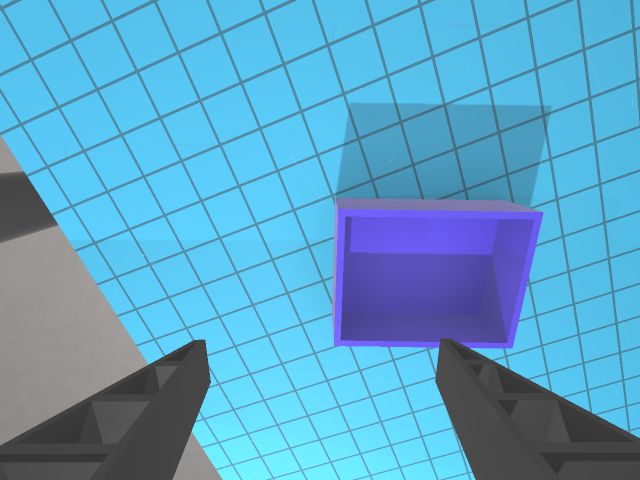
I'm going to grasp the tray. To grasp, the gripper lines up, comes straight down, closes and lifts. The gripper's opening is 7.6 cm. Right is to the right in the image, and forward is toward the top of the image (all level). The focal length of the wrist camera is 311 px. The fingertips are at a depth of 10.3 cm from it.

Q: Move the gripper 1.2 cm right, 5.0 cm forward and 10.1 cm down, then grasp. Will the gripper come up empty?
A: Yes.
